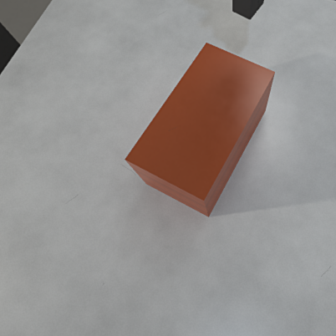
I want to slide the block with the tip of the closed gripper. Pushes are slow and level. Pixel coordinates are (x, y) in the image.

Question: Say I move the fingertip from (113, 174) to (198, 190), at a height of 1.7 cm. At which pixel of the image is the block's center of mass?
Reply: (207, 130)

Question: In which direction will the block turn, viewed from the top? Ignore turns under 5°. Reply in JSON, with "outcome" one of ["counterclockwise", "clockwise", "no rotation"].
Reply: {"outcome": "counterclockwise"}
